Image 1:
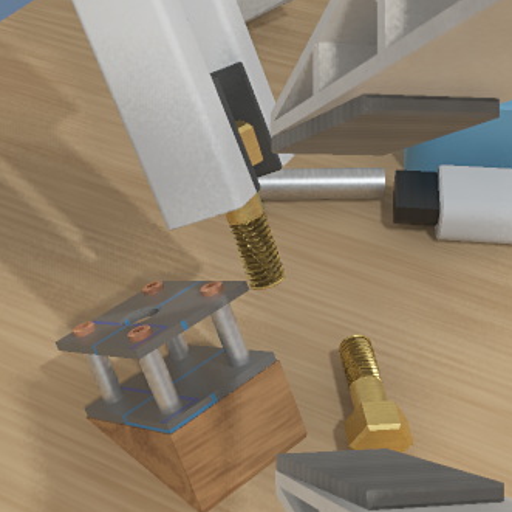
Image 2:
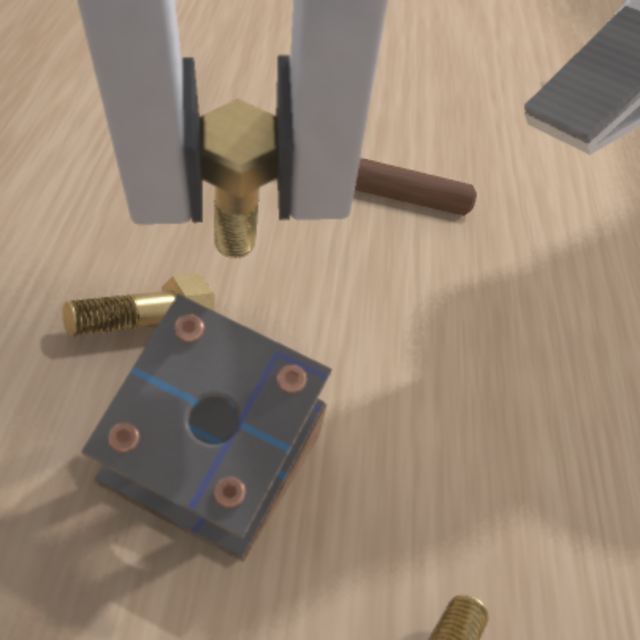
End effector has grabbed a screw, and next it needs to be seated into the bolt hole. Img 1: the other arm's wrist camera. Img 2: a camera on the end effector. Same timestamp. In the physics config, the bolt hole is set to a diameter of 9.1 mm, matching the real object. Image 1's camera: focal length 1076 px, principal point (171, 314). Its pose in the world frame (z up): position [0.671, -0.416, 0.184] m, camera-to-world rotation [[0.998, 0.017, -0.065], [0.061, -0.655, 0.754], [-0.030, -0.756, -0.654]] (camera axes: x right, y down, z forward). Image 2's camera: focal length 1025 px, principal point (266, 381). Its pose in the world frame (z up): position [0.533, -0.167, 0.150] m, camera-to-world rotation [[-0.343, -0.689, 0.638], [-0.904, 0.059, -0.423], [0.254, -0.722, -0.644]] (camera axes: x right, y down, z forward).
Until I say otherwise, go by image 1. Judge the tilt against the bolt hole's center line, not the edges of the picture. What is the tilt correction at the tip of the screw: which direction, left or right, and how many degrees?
Right, 2°
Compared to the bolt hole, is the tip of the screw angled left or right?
Left.
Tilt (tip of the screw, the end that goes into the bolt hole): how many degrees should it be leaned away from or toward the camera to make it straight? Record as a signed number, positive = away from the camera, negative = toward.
-3°
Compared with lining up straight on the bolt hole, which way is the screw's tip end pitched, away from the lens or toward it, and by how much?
Away from the lens, 3°
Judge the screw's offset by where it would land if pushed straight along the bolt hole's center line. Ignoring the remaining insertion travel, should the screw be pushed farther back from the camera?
Yes.
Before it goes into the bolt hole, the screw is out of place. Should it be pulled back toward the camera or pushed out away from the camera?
Pushed out
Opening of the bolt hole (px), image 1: (139, 315)
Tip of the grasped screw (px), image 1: (268, 282)
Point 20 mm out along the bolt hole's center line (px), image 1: (105, 234)
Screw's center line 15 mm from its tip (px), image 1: (245, 215)
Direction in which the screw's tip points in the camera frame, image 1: [0.33, 0.89, 0.32]
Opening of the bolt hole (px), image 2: (213, 419)
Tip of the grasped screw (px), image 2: (234, 241)
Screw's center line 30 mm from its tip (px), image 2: (238, 142)
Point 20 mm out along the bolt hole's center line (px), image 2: (210, 378)
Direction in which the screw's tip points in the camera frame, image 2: [-0.05, 0.40, 0.91]
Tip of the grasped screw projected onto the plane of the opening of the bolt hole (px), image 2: (234, 246)
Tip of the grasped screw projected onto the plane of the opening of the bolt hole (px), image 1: (271, 290)
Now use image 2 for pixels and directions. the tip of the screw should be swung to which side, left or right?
right
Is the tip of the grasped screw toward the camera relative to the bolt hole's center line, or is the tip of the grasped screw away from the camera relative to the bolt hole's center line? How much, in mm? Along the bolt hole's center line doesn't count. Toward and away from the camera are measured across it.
Away, 34 mm
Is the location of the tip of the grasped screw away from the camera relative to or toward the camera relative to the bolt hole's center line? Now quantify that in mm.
Away, 34 mm
